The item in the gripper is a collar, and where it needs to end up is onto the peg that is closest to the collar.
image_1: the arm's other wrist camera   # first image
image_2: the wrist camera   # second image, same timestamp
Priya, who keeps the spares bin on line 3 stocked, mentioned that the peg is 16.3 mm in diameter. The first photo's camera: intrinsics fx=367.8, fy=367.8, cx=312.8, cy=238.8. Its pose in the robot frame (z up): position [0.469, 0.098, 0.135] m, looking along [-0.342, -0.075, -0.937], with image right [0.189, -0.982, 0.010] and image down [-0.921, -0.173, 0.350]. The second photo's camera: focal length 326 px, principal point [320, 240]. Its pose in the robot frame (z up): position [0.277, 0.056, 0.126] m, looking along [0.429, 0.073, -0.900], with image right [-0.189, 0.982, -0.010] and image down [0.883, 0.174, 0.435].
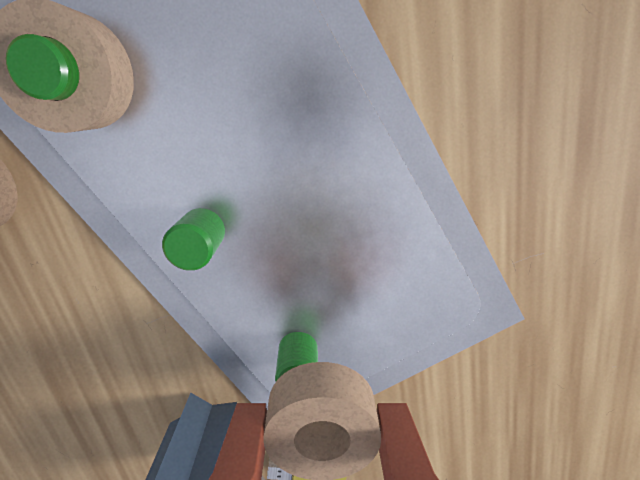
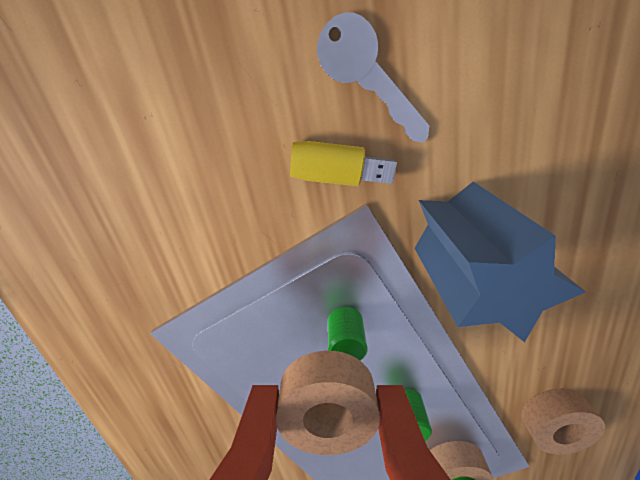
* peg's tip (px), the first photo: [296, 380]
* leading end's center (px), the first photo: [321, 402]
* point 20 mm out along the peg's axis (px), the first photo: [294, 425]
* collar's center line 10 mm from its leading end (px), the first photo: [321, 428]
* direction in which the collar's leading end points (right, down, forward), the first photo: [0.00, -0.39, 0.92]
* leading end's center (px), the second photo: [327, 386]
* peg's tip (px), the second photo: [348, 352]
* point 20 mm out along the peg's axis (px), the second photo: [351, 394]
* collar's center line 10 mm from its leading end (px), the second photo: [327, 409]
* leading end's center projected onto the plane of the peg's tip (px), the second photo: [326, 358]
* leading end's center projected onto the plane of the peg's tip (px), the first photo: [320, 373]
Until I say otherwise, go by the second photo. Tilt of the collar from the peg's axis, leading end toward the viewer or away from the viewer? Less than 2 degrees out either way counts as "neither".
away
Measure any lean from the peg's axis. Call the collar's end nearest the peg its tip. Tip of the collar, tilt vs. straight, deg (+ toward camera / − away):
-3°
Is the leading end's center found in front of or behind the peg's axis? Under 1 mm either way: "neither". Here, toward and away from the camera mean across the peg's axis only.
behind
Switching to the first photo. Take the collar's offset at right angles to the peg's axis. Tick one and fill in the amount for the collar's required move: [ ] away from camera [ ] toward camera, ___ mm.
Away from camera, 3 mm
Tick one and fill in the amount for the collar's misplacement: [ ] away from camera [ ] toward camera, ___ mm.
Toward camera, 3 mm
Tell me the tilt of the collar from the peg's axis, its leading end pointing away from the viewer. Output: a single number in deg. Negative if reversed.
-3
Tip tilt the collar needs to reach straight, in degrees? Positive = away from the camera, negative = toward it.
+3°
